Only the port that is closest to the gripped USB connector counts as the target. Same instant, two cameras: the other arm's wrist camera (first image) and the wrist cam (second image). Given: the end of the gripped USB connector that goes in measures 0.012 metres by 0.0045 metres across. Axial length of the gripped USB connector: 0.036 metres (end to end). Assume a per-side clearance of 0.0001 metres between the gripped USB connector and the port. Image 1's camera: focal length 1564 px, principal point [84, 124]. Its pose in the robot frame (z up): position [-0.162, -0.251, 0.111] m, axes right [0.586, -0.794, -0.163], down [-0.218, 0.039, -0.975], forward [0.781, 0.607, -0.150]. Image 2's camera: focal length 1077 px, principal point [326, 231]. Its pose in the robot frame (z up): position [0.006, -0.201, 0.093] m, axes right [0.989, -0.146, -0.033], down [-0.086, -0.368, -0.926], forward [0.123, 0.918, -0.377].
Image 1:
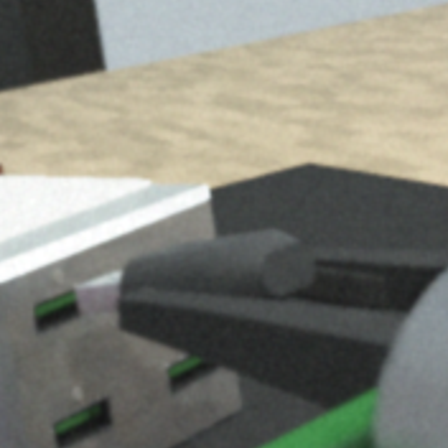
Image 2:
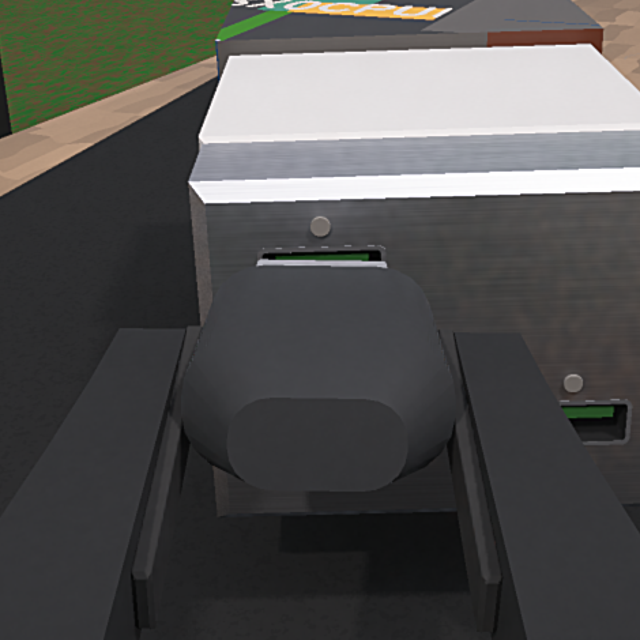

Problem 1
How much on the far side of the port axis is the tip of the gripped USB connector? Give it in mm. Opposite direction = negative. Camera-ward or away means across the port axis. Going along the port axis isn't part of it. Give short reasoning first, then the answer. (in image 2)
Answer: Image 2: tip at [321, 283], port at [322, 272]
Image 1: tip at [105, 292], port at [62, 308]
Let g be the gap along the axis, d the offset away from image 2's camera, and s the offset to the right in image 2
s ≈ 0.0 mm
In image 2 it looks 1.0 mm out along the axis: 0.41 g + 0.91 d = 1.0
In image 1 it looks 6.0 mm out along the axis: 0.69 g + 0.24 d + 0.68 s = 6.0
Solving: g = 9.9 mm, d = -3.3 mm
So: -3.3
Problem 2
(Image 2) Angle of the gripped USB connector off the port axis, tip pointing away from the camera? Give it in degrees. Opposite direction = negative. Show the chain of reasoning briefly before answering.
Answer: Tip at [321, 283]
30 mm back along its center line: [318, 405]
If it were straight, that would be at [318, 469]
The difference has a component of 61.0 px nearer to the camera
At about 12.72 px/mm, that's 61.0 / 12.72 = 4.8 mm
Its back end leans asin(4.8 / 30) = 9° that way, so its tip points further from the camera
So: 9
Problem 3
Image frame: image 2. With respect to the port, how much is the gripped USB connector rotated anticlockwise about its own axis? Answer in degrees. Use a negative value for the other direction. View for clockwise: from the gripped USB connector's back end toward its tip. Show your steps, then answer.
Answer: Across its tip, its midline runs from [257, 282] to [385, 284]
Matched to the port, that would run from [257, 285] to [385, 281]
So it's rolled about 3° clockwise
So: -3
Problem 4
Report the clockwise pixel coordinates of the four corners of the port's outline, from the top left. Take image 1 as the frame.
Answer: [31, 305], [87, 282], [92, 311], [37, 335]
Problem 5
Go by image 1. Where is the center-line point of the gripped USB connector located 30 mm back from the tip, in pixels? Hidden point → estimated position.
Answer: [253, 273]
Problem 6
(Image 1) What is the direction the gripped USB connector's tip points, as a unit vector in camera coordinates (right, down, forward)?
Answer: [-0.67, 0.16, 0.73]
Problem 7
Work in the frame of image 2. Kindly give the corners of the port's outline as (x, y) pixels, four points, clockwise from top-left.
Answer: [261, 252], [381, 249], [381, 291], [264, 294]
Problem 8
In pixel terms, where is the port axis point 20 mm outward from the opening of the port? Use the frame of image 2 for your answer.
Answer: [320, 367]
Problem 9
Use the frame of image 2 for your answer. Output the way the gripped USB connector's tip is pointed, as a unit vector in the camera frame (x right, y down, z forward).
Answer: [0.00, -0.22, 0.97]
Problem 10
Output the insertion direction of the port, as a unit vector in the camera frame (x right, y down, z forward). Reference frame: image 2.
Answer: [0.00, -0.38, 0.93]
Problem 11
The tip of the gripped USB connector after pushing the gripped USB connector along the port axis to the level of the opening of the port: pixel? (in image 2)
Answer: [322, 242]
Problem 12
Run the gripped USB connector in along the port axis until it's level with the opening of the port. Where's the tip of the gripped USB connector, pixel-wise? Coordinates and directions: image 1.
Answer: [59, 287]
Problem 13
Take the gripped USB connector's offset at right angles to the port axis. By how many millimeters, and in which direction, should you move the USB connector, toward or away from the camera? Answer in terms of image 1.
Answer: 1.1 mm away from the camera
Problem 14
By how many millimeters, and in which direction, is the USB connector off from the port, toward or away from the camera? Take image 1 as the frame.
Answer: 1.1 mm toward the camera
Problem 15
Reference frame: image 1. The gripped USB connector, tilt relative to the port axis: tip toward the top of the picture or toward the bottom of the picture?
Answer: Down
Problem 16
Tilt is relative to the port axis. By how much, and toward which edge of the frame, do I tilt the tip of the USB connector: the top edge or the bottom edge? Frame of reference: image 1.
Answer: 9° toward the top edge
